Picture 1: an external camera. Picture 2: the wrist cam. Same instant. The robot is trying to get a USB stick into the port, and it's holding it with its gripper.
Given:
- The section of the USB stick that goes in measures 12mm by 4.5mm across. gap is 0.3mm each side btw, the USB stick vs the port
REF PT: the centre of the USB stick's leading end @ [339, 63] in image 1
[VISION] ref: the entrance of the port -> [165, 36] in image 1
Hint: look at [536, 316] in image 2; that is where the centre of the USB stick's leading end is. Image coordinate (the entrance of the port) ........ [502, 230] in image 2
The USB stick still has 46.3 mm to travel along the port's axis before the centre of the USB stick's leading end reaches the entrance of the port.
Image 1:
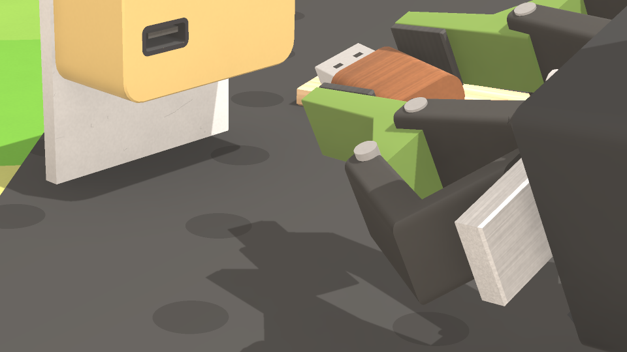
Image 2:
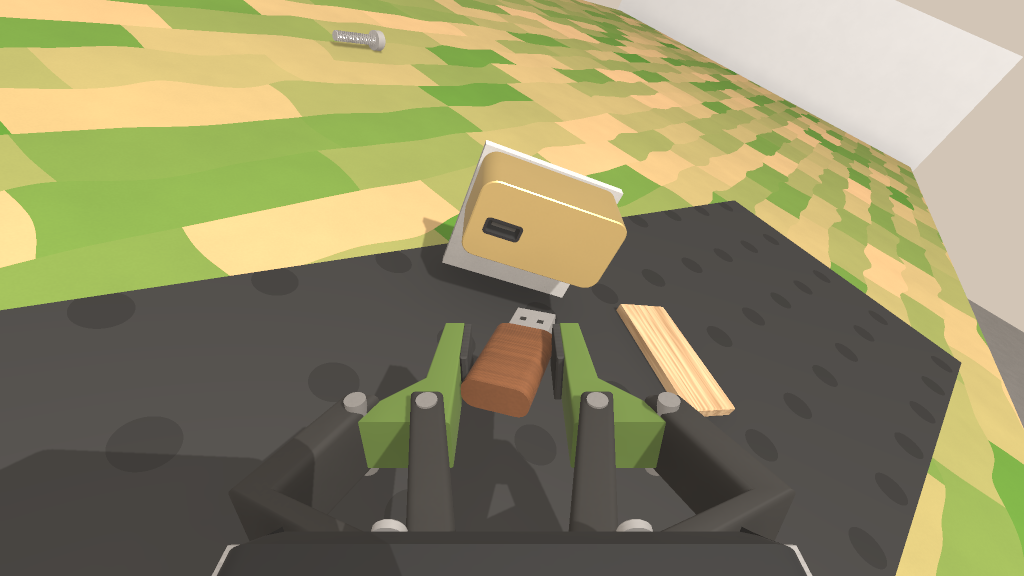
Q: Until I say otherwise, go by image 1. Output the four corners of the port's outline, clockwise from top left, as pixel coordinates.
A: [145, 31], [184, 21], [185, 42], [146, 52]
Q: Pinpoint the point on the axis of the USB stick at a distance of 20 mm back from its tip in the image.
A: [382, 84]
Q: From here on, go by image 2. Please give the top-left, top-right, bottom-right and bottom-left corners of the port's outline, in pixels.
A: [489, 219], [520, 229], [515, 240], [484, 230]
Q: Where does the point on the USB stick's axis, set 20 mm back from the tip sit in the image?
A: [517, 353]
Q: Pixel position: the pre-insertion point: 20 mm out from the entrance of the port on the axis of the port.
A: [503, 260]
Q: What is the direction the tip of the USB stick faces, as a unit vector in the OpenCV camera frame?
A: [0.30, -0.46, 0.83]
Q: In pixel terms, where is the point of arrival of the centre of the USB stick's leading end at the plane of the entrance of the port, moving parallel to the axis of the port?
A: [529, 235]
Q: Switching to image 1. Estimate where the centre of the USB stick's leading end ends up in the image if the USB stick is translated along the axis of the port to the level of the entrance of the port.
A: [196, 23]
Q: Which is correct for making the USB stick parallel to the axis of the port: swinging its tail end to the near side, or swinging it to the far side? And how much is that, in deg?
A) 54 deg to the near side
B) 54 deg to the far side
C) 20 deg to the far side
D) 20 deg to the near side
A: C
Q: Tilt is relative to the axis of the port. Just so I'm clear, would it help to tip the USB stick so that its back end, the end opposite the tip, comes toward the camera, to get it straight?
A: No
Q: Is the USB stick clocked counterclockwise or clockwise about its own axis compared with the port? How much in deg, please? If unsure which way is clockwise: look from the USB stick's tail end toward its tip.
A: Counterclockwise, 21 deg
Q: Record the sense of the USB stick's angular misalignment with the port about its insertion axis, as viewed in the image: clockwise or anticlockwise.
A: anticlockwise
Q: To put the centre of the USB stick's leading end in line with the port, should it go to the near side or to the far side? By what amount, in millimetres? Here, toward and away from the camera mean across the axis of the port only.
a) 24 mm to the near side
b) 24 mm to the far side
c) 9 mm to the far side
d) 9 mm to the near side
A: d
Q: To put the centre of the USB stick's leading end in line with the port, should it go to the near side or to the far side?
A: Near side
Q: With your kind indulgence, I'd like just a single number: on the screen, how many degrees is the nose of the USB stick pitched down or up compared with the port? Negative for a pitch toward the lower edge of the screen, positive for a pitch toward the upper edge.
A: +6°
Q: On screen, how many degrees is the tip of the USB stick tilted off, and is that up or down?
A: 6°, up
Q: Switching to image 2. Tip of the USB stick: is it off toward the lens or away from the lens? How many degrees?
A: Away from the lens, 11°
